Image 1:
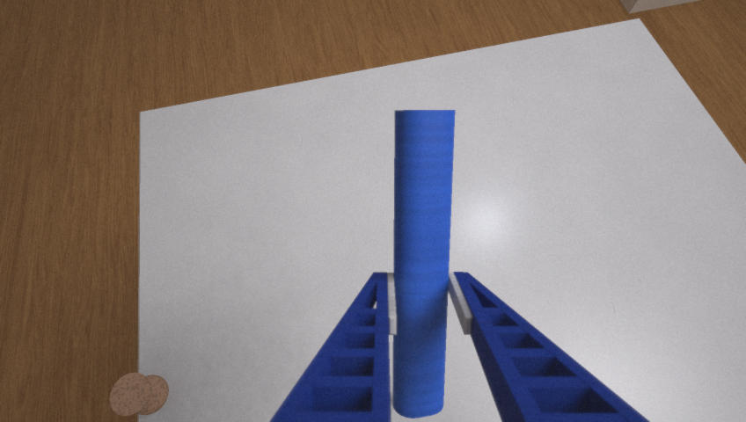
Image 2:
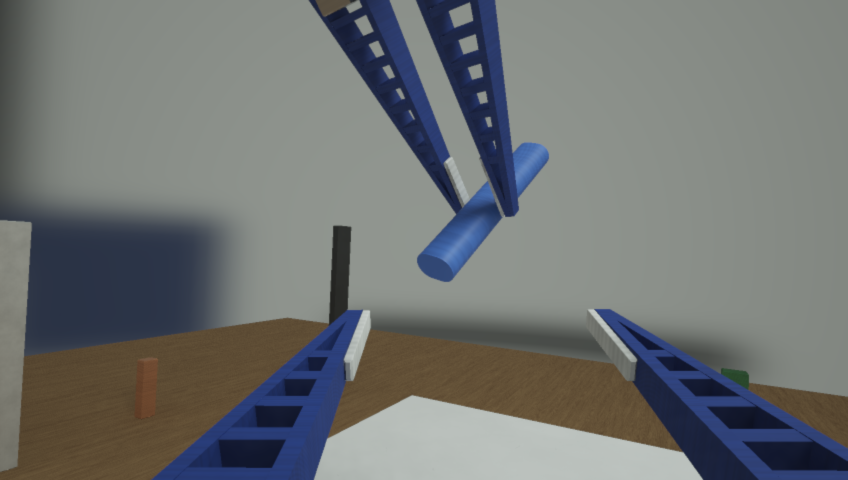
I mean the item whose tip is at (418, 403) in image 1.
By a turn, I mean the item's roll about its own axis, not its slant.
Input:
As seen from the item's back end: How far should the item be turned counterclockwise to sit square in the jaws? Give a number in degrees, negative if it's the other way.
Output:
-16
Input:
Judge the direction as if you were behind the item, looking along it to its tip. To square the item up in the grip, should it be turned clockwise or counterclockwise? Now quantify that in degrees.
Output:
Clockwise, 16°
